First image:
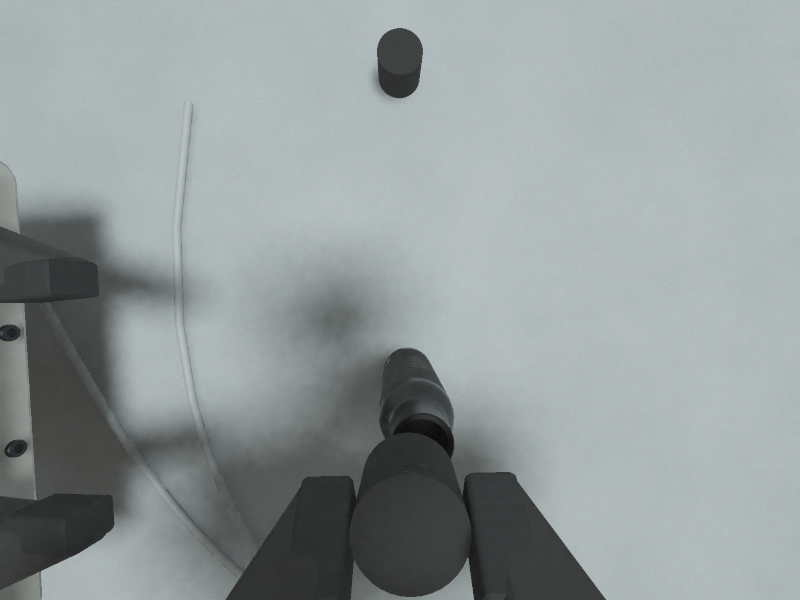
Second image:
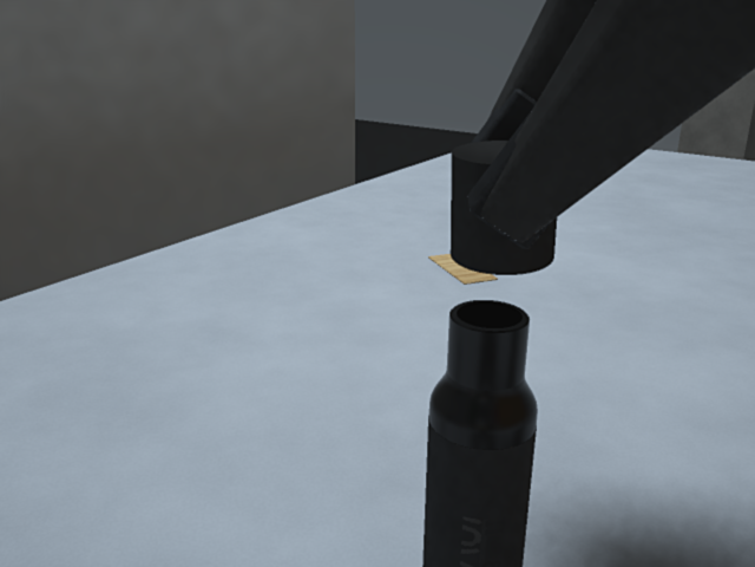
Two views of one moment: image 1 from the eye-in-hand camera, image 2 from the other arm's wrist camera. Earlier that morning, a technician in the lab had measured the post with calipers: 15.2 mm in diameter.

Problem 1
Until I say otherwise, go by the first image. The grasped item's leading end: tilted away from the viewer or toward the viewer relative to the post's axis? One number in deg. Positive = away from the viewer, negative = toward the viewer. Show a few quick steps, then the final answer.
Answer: If it were straight, the grasped item would be seen about 26° from end-on
It's seen about 24° from end-on
Its tail end leans 26 - 24 = 2° toward the viewer, so its leading end points away from the viewer
Final answer: 2
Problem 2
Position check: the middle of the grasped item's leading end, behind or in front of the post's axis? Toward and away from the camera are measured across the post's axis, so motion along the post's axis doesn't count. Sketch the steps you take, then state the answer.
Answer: The first image: leading end at (408, 478), post at (422, 445)
The second image: leading end at (501, 256), post at (489, 314)
Let g be the gap along the axis, d the offset away from the first image's camera, and s the offset to the right in the first image
s ≈ -3.8 mm
In the first image it looks 5.4 mm out along the axis: 0.38 g + 0.92 d + 0.05 s = 5.4
In the second image it looks 10.5 mm out along the axis: 0.92 g + 0.09 d + 0.39 s = 10.5
Solving: g = 13.0 mm, d = 0.7 mm
Final answer: behind
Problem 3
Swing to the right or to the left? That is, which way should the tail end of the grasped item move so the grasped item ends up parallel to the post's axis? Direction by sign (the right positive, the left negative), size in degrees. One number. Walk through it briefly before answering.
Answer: Leading end at (408, 478)
10 mm back along its center line: (409, 504)
If it were straight, that would be at (411, 506)
The difference has a component of 1.6 px to the left
At about 5.82 px/mm, that's 1.6 / 5.82 = 0.3 mm
Its tail end leans asin(0.3 / 10) = 2° that way, so its leading end points to the right
Final answer: 2
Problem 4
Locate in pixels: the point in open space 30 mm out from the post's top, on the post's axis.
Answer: (437, 524)
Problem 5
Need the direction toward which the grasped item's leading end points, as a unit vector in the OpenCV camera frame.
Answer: [0.01, 0.01, 1.00]
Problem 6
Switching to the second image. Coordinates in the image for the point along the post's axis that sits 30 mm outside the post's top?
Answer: (500, 157)
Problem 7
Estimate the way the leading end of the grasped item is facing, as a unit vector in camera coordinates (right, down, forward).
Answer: [0.02, 0.92, 0.38]
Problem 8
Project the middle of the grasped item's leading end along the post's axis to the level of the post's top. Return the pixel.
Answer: (496, 323)
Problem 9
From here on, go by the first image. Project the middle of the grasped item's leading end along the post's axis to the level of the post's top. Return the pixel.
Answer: (406, 450)
